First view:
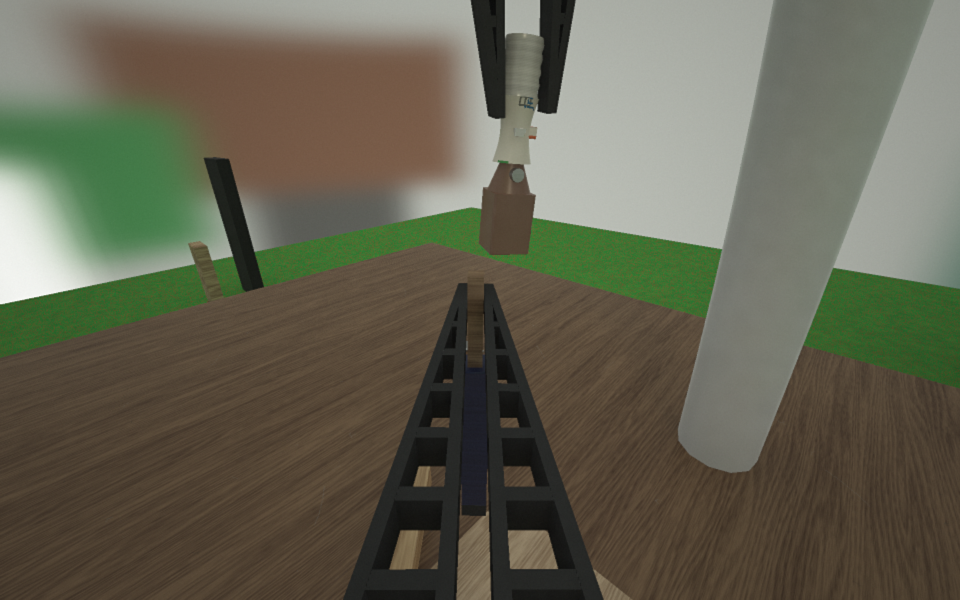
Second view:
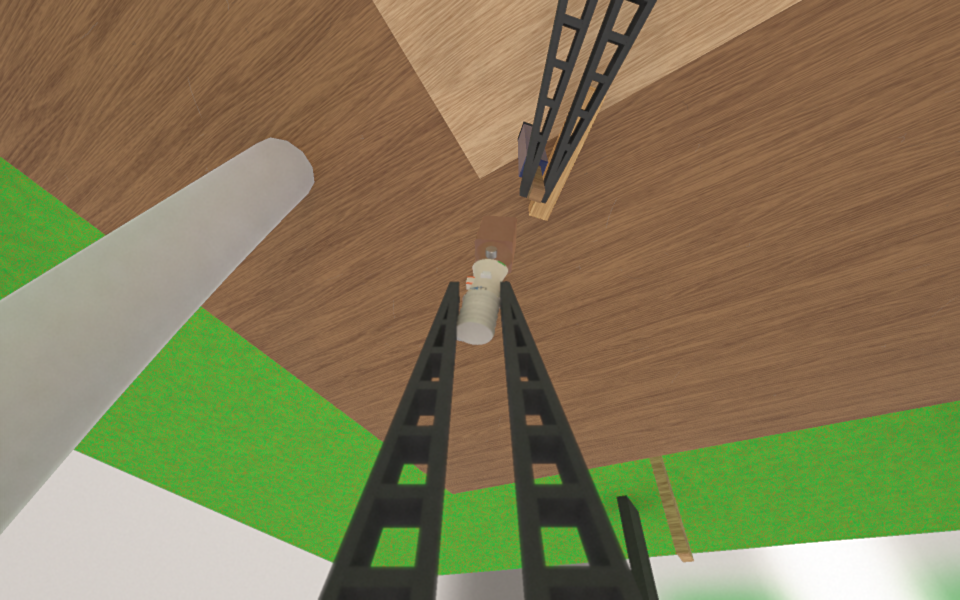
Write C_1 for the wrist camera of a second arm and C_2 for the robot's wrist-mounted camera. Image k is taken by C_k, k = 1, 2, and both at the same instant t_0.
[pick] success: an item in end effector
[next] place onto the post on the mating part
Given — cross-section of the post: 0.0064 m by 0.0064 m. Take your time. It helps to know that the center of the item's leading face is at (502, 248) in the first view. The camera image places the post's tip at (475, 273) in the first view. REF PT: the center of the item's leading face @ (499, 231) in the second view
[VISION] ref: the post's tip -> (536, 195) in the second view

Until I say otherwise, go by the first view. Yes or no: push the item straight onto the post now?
No. Swing the item's rear end 4° left and 5° toward the camera, pivoting on its leading end. Twist it 17° clockwise, as seen from its rear end. Shift the item 10.7 mm left and 24.0 mm toward the camera. Then slide it straight on.

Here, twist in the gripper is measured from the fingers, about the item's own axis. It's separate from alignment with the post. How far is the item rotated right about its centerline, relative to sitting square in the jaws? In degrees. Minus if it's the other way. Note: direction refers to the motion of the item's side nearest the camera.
1
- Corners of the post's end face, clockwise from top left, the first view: (468, 270), (484, 270), (484, 277), (467, 277)
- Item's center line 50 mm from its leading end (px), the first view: (515, 123)
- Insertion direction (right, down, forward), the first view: [-0.01, 0.88, 0.48]
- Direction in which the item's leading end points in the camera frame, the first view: [-0.08, 0.91, 0.41]
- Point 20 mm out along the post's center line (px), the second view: (538, 210)
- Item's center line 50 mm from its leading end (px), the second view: (485, 288)
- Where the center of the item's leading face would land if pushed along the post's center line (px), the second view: (499, 230)
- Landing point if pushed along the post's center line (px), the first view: (502, 251)
